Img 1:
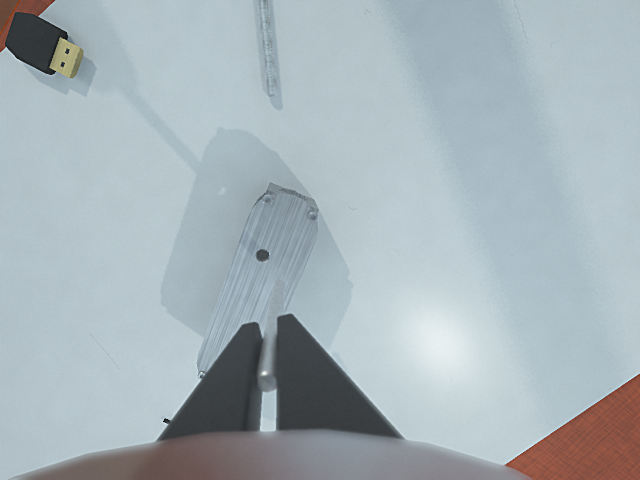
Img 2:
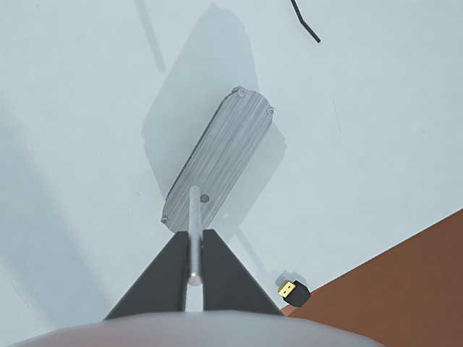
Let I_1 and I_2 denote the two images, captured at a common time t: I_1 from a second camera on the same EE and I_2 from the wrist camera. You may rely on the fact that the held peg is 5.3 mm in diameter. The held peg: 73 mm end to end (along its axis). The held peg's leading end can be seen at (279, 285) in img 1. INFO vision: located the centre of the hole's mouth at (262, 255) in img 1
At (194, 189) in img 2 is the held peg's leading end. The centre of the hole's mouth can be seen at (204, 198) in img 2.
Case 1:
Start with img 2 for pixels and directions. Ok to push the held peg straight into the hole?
Not yet. Tilt the held peg's back end 5° toward the viewer, pivoting on its tip. Move the held peg 5.6 mm to the right and 10.7 mm away from the viewer. Then guide it straight in.
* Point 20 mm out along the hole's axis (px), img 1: (259, 270)
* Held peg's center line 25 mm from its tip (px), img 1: (276, 306)
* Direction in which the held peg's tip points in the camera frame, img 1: [-0.07, -0.18, 0.98]
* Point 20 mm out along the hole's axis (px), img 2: (205, 211)
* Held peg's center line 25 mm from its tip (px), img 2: (194, 209)
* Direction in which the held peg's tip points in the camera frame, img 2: [-0.13, -0.34, 0.93]
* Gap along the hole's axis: 12.4 mm
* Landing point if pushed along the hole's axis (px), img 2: (194, 183)
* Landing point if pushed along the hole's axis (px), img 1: (279, 275)
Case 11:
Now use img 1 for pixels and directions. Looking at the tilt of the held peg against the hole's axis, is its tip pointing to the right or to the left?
Right
